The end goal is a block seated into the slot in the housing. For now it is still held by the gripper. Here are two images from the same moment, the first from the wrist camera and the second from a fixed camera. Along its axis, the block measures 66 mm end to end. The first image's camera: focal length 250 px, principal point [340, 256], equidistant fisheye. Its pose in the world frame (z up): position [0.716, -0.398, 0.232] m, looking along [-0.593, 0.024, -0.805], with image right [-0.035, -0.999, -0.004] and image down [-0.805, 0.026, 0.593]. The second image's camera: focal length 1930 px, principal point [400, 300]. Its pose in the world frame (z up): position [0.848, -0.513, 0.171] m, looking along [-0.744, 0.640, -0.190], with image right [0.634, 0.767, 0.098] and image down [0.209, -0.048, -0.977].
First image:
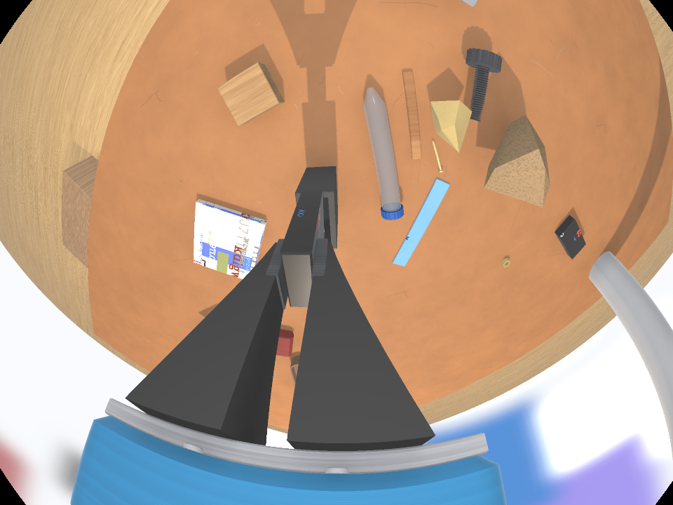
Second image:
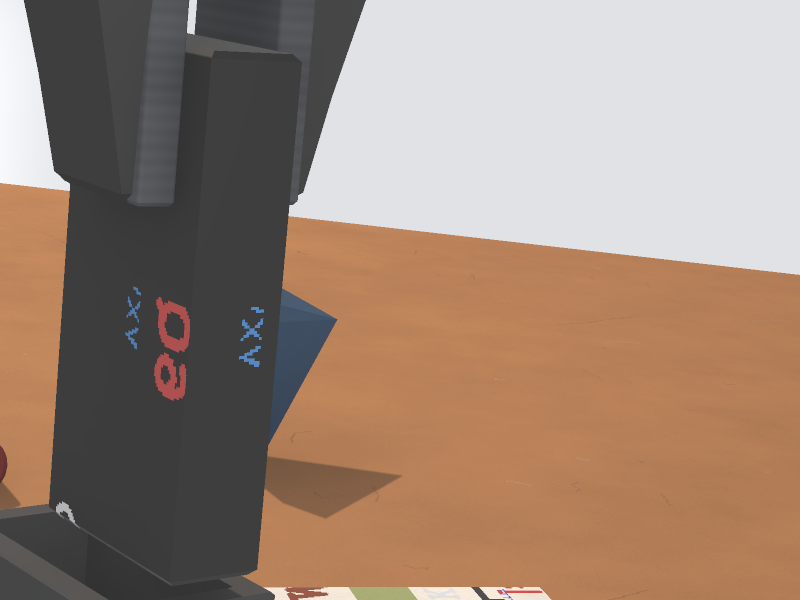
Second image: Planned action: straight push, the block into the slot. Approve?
No. Turn the block 2° counterclockwise, as seen from its tail end. Move the block 0.0058 m left and 0.0070 m away from the camera. Then push it straight in.
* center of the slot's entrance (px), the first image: [317, 222]
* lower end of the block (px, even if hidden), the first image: [313, 213]
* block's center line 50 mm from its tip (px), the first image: [303, 260]
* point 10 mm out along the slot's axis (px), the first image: [315, 230]
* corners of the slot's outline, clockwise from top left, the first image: [301, 198], [328, 197], [331, 244], [307, 245]
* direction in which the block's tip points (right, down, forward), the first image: [0.00, -0.59, 0.81]
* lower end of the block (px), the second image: [149, 543]
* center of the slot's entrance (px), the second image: [103, 553]
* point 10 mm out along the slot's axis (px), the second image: [109, 482]
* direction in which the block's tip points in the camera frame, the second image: [-0.10, 0.98, 0.19]
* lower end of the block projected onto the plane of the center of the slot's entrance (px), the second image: [146, 573]
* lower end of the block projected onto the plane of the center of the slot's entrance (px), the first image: [314, 210]
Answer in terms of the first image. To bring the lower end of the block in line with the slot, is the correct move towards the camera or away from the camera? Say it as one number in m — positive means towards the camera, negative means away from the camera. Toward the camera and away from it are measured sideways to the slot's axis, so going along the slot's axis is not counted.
-0.0085
